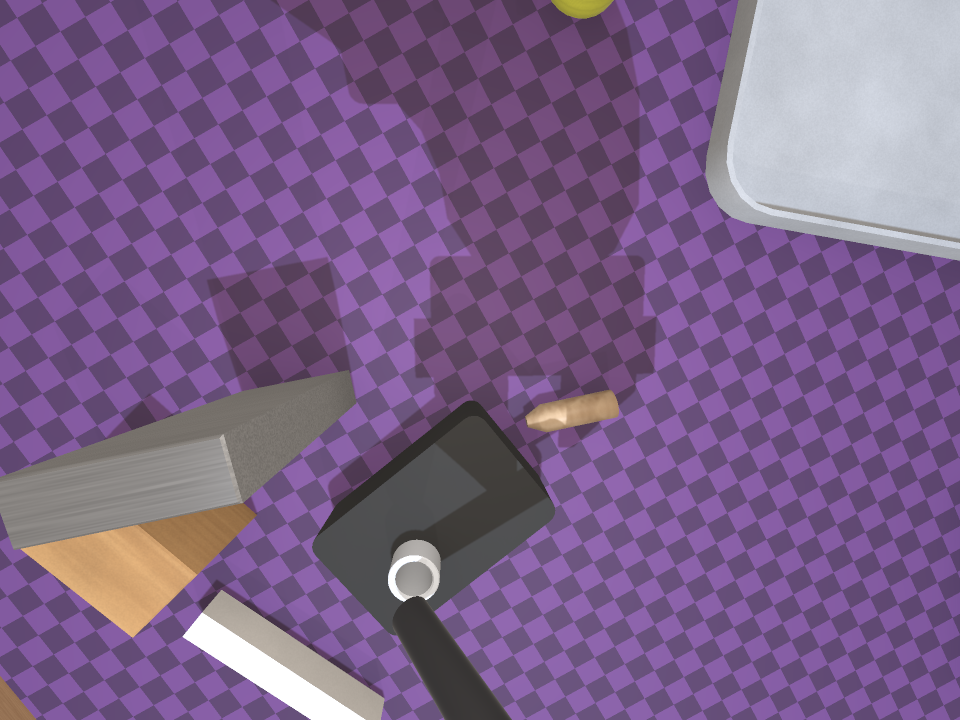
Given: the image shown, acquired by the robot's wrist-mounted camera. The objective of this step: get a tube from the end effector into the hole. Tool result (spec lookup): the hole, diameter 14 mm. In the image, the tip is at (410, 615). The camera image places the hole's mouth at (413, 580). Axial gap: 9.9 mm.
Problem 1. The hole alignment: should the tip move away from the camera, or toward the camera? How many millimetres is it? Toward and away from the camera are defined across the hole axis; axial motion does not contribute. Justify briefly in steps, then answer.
Tip at (410, 615), hole at (413, 580)
Gap along the axis ≈ 9.9 mm
Pushed straight in, it lands at (413, 595)
Its miss has a component of 15.1 px away from the camera
Scale that way ≈ 2.48 px/mm
Offset = 15.1 / 2.48 = 6.1 mm
Final answer: Toward, 6.1 mm

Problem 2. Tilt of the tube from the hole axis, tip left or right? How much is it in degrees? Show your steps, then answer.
Tip at (410, 615)
30 mm back along its center line: (454, 683)
If it were straight, that would be at (398, 696)
The difference has a component of 54.7 px right
At about 3.52 px/mm, that's 54.7 / 3.52 = 15.5 mm
Its rear end leans asin(15.5 / 30) = 31° that way, so its tip points left
Final answer: Left, 31°

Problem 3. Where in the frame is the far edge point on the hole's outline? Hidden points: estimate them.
(411, 597)

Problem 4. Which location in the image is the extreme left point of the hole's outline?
(395, 577)

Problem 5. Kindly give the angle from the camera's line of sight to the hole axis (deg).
36°

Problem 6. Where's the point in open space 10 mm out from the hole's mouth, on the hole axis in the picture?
(410, 599)

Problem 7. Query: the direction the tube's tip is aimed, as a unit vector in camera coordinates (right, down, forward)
[-0.56, -0.14, 0.82]

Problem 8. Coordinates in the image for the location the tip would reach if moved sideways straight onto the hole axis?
(410, 598)
